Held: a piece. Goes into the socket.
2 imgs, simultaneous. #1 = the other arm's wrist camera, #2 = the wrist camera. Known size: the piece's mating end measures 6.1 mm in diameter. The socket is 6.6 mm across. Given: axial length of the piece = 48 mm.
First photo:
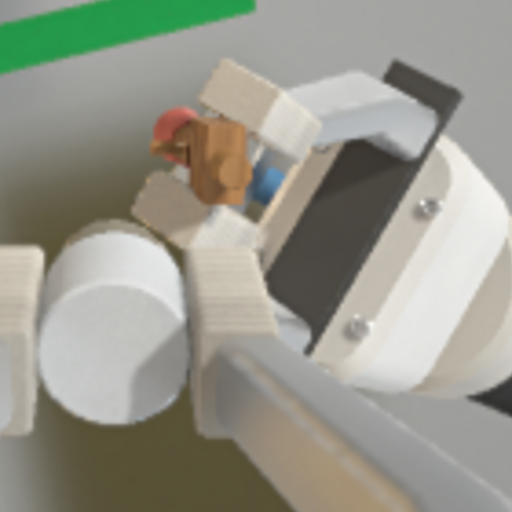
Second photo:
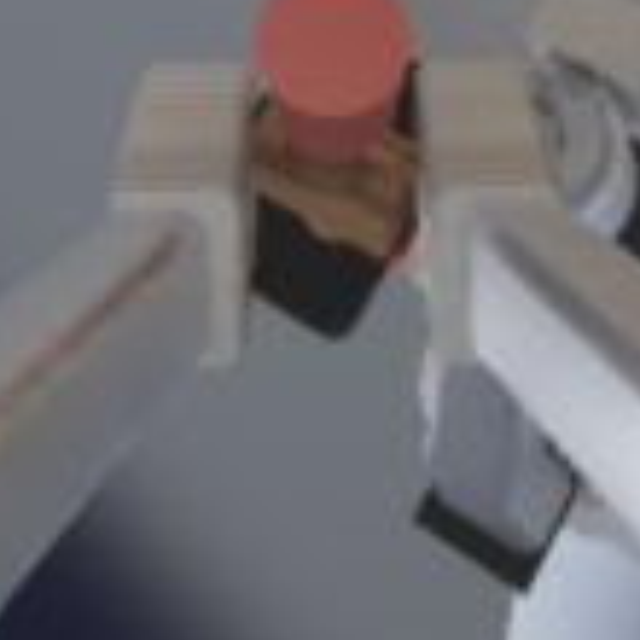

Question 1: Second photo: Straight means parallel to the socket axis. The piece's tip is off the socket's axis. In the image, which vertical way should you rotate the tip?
Up
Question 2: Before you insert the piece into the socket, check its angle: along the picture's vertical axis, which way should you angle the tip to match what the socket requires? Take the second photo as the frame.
Up
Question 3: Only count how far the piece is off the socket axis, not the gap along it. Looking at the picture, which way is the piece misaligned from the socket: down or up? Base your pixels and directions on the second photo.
Down
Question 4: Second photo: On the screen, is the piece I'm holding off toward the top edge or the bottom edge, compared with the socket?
bottom
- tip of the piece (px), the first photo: (236, 172)
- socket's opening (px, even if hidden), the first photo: (114, 273)
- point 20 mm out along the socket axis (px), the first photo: (114, 221)
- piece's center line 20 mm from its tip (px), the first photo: (209, 154)
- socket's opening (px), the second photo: (530, 124)
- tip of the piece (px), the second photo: (336, 210)
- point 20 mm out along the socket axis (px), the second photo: (504, 72)
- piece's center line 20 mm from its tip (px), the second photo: (335, 149)
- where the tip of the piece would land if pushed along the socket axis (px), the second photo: (388, 264)
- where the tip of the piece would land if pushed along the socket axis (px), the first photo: (255, 232)
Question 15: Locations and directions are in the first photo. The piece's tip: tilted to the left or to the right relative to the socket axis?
right
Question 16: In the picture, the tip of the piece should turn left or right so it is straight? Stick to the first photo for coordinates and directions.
left
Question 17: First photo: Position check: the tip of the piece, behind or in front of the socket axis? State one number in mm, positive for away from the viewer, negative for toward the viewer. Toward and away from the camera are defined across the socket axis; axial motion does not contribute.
-3.2
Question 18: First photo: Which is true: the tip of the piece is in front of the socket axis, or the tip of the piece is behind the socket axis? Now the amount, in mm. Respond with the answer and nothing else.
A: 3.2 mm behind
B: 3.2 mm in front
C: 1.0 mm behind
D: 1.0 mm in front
B
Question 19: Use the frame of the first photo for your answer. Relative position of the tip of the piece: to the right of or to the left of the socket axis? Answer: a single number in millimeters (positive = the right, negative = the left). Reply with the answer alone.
22.0
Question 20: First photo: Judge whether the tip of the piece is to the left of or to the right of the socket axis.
right
